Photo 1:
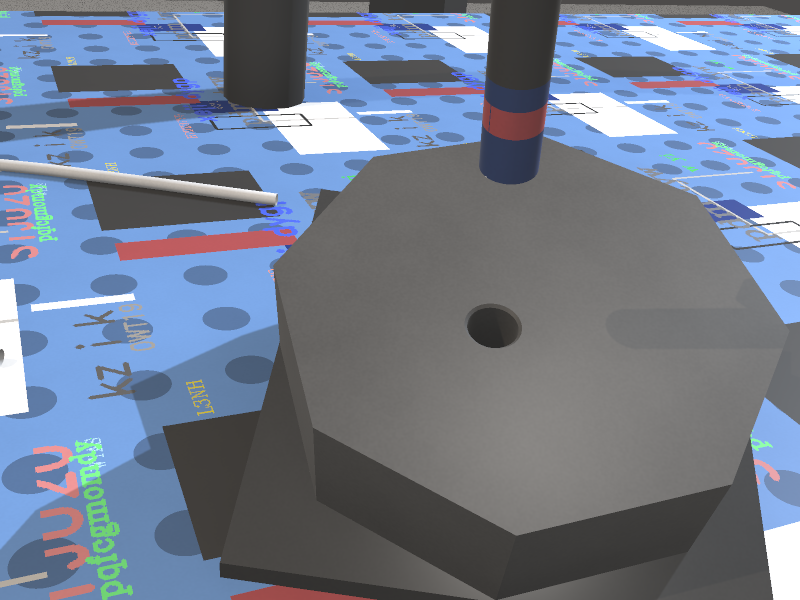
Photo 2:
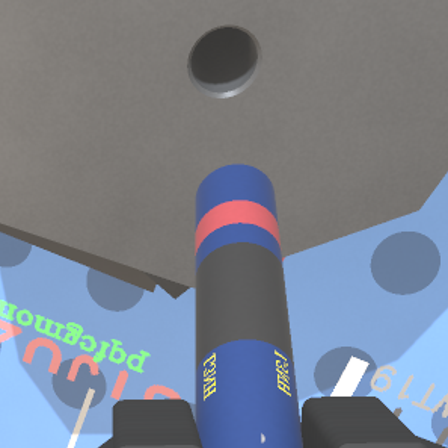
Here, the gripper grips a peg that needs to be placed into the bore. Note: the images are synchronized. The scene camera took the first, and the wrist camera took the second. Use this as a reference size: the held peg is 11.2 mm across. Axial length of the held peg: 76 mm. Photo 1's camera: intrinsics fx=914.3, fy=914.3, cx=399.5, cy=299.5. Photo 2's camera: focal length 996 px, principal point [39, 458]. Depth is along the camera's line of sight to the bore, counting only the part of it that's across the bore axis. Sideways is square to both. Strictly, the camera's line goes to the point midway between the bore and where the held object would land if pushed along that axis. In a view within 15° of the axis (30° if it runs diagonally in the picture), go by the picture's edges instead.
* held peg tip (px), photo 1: [508, 166]
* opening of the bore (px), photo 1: [493, 325]
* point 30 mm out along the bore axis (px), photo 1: [512, 230]
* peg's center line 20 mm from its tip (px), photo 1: [518, 71]
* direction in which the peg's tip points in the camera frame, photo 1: [0.00, 0.71, 0.71]
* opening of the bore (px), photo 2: [224, 62]
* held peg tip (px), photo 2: [234, 200]
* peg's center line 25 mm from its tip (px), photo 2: [240, 304]
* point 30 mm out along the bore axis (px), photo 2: [247, 147]
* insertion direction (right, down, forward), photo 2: [0.02, -0.71, 0.71]
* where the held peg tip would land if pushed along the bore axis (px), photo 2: [203, 65]
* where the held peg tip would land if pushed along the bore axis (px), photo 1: [481, 316]
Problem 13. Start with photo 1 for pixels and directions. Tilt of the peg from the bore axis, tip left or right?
right
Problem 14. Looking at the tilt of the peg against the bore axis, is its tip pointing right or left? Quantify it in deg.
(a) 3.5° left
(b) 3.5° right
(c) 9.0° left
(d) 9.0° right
b
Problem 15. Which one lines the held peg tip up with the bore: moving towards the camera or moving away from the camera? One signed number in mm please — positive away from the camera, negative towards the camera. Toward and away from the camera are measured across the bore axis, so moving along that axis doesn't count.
-2.0
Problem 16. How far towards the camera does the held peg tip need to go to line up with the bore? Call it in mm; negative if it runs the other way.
2.0
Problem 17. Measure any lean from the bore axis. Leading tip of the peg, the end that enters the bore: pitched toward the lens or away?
Toward the lens
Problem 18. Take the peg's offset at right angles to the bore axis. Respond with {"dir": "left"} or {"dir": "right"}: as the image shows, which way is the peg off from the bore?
{"dir": "left"}
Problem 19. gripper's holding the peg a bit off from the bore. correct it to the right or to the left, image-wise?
to the right
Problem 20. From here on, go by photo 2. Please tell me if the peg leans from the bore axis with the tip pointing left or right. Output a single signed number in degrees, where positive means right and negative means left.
4.8
